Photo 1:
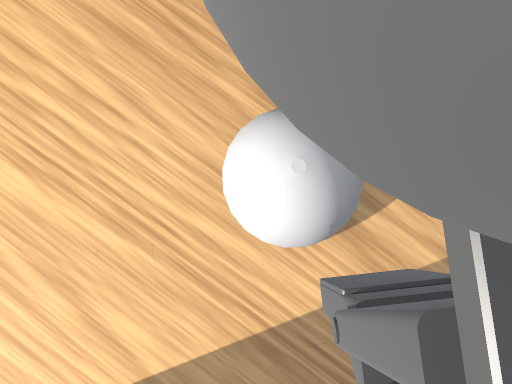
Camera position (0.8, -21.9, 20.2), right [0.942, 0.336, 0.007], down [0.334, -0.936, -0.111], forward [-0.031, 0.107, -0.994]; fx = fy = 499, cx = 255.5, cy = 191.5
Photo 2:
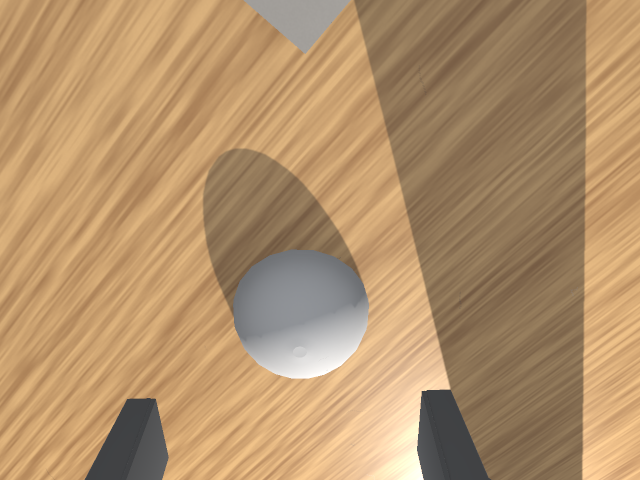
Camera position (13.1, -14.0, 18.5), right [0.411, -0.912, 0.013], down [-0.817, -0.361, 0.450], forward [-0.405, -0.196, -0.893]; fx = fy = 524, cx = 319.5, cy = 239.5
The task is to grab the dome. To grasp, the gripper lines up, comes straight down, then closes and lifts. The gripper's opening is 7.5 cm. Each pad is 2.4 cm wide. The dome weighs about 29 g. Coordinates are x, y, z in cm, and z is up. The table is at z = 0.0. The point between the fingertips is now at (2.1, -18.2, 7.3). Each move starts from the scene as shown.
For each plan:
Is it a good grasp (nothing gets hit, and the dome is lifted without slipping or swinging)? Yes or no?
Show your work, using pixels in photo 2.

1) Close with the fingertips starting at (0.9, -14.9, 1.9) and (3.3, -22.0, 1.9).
Open fingertips: (203, 313) and (398, 326)
Their height above the table: 1.9 cm
Way in: clear.
The fingers overlap it by 1.0 cm from their tips.
They meet a corner or a slope.
That's too steep for friction to hold.
Answer: No

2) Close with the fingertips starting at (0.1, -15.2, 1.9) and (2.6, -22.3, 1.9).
Open fingertips: (204, 330) and (395, 342)
Their height above the table: 1.9 cm
Way in: clear.
The fingers overlap it by 1.0 cm from their tips.
They meet a corner or a slope.
That's too steep for friction to hold.
Answer: No
